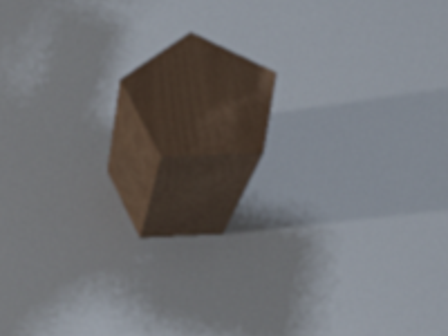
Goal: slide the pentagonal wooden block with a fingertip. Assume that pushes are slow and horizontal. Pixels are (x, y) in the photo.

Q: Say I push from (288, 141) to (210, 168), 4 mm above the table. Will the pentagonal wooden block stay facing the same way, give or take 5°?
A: Yes
